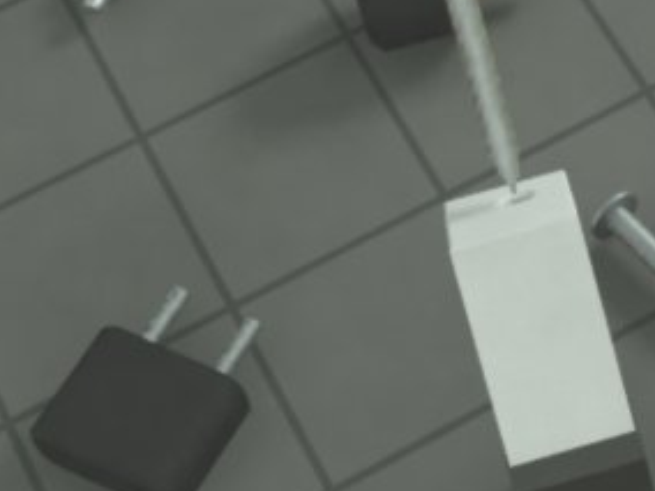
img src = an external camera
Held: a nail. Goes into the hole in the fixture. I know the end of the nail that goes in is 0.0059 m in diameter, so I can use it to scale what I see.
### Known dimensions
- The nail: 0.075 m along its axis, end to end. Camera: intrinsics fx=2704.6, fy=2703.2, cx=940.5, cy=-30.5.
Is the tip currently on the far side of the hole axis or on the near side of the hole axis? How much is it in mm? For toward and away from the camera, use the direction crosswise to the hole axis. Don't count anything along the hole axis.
0.2 mm to the near side

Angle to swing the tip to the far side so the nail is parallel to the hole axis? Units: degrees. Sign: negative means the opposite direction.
0

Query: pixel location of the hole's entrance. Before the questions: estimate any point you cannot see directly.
[516, 198]

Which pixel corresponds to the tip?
[514, 193]

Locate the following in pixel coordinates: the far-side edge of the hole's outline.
[515, 193]

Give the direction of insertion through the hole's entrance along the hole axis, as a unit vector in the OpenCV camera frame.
[0.22, 0.95, 0.24]

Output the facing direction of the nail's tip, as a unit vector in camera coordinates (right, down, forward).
[0.22, 0.95, 0.24]

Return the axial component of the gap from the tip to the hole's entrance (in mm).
1.1

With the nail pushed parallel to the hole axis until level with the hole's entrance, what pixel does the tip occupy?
[516, 198]

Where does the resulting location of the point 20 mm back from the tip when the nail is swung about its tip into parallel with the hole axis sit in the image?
[488, 99]

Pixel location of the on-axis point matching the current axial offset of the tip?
[515, 193]

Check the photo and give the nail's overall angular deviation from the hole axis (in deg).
0
